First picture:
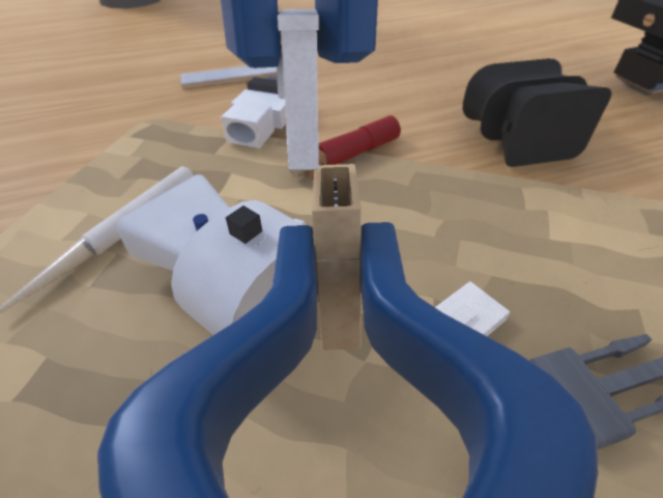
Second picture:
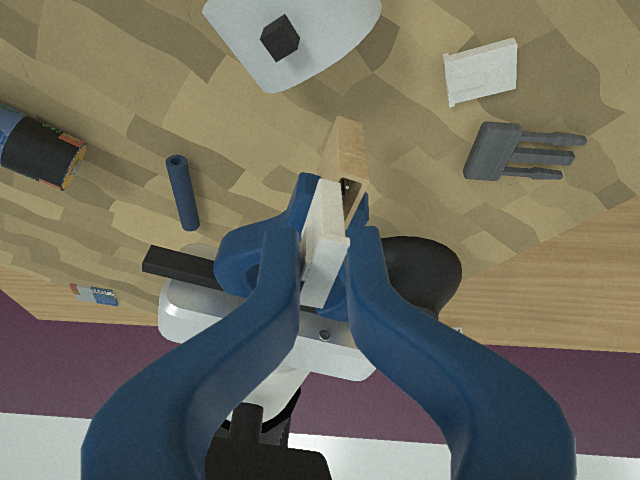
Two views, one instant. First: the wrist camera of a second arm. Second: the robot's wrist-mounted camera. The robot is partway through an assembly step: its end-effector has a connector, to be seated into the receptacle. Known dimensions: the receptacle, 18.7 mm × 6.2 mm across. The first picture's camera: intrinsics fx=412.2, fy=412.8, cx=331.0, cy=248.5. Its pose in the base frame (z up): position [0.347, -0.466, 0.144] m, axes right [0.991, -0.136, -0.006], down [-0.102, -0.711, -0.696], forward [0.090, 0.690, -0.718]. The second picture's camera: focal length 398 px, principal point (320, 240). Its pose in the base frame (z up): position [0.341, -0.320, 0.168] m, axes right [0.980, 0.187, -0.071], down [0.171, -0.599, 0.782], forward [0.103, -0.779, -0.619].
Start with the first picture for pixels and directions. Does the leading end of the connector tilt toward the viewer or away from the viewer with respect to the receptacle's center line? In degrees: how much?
toward, 1°
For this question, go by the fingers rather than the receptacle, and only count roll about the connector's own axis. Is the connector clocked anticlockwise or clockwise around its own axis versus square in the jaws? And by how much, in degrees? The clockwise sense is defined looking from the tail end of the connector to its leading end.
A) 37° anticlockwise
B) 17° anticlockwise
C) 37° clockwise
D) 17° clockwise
D
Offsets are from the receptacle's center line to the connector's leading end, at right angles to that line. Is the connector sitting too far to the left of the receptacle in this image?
Yes
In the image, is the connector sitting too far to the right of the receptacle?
No
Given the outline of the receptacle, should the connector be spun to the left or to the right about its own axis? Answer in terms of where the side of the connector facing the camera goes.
left
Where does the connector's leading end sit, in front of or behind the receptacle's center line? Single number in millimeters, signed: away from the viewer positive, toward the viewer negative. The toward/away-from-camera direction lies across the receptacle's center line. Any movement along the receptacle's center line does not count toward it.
2
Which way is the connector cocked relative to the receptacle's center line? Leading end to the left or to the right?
left
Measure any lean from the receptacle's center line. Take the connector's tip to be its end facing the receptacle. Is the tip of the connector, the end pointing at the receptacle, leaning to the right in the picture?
No
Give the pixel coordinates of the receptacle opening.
(335, 185)
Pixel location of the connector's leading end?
(304, 153)
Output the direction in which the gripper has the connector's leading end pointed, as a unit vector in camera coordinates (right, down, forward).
[0.00, 0.84, 0.54]
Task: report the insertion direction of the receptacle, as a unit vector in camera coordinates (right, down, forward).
[0.04, 0.83, 0.55]
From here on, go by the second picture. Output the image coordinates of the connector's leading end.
(320, 209)
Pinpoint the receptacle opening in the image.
(339, 207)
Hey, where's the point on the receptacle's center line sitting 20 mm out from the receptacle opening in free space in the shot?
(339, 256)
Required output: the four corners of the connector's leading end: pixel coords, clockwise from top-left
(319, 177), (341, 182), (320, 238), (301, 233)
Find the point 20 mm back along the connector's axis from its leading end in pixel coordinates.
(321, 261)
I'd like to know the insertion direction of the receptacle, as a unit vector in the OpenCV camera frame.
[0.03, -0.63, 0.77]
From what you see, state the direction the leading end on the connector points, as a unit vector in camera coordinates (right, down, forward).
[-0.01, -0.63, 0.78]
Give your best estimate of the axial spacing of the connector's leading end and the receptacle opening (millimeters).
6 mm
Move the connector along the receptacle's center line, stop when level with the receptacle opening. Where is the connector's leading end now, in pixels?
(320, 196)
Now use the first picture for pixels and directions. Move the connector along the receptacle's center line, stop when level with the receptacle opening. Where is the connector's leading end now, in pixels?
(306, 182)
